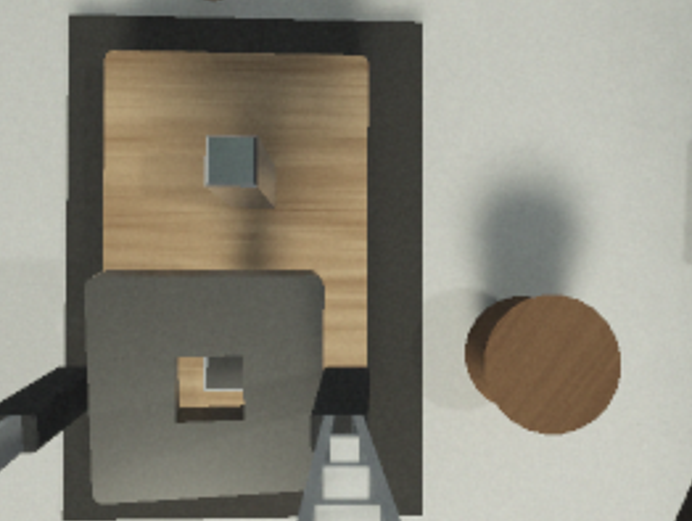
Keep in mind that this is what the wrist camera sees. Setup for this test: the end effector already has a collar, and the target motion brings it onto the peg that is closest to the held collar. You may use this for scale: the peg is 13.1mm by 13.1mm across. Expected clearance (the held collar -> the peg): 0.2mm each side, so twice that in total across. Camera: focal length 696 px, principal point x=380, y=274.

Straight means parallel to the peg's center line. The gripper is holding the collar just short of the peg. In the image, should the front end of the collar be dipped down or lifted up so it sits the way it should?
down
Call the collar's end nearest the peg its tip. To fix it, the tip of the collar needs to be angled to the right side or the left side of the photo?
It needs to be angled to the right side.
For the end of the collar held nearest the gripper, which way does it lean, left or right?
right
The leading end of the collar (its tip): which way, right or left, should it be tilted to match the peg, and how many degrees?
Right, 8°
